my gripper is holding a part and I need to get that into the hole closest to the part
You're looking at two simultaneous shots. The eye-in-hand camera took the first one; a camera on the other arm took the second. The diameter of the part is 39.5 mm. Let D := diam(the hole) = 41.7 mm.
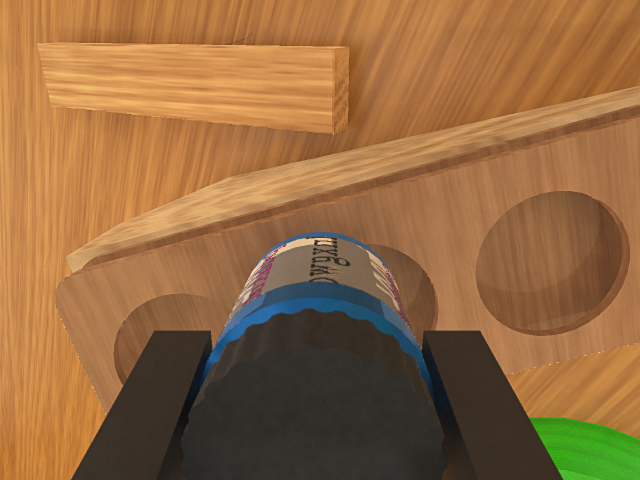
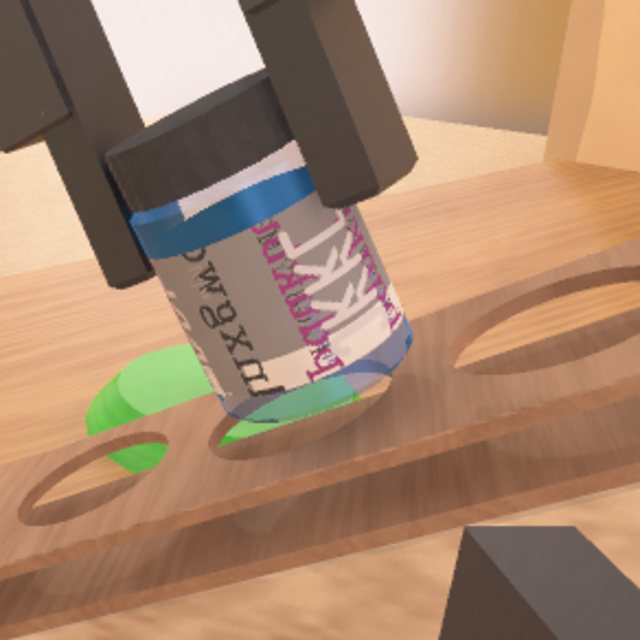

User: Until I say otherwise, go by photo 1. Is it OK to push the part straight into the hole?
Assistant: Not yet. Shift the part 10.9 mm to the right and 8.8 mm further from the camera. Then guide it straight in.

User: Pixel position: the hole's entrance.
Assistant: (364, 315)

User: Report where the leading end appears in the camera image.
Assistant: (321, 303)

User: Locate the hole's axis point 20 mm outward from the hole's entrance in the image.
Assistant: (371, 349)

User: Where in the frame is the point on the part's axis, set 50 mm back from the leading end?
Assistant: (314, 423)

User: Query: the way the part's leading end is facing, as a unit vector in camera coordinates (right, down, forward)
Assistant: [0.03, -0.26, 0.96]

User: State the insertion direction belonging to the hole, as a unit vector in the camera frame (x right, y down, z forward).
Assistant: [0.00, -0.28, 0.96]

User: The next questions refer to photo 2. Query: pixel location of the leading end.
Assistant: (317, 376)

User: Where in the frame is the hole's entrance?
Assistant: (296, 407)

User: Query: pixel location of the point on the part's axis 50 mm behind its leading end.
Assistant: (213, 155)

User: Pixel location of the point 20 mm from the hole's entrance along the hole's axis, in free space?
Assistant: (256, 329)

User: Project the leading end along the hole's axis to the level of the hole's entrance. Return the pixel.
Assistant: (336, 413)

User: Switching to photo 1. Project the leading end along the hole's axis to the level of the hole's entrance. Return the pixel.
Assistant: (321, 291)

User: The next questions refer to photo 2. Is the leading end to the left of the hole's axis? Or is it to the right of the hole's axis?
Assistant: Right

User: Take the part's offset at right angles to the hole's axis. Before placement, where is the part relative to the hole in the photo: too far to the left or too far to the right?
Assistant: It's too far to the right.

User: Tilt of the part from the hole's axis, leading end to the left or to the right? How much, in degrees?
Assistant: Left, 1.1 degrees
